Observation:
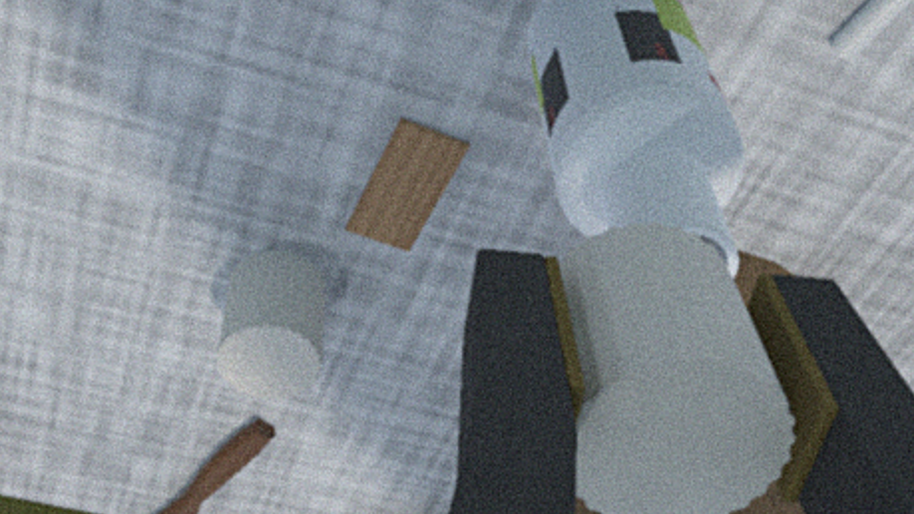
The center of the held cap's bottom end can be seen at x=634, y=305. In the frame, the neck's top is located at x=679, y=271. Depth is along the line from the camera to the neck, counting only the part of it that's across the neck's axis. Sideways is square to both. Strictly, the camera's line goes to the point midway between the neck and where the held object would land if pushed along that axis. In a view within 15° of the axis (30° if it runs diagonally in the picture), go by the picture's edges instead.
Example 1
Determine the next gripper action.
Tilt the held cap's back end 7.2 degrees away from the camera, pivoting on its leading end. Move the held cap 7 mm right and 18 mm away from the camera. Then push it straight on.

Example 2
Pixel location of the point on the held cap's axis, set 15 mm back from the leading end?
x=657, y=384

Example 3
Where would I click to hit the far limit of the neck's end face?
x=690, y=311

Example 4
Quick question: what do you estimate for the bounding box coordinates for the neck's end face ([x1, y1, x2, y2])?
[621, 225, 739, 314]

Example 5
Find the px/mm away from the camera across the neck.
5.2

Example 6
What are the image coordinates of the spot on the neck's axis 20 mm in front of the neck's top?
x=710, y=370

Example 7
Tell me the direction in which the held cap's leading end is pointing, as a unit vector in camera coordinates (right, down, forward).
[0.02, -0.60, 0.80]

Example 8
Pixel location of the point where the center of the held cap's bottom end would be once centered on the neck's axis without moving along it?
x=716, y=387

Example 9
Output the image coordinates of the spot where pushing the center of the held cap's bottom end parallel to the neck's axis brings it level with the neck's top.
x=605, y=191
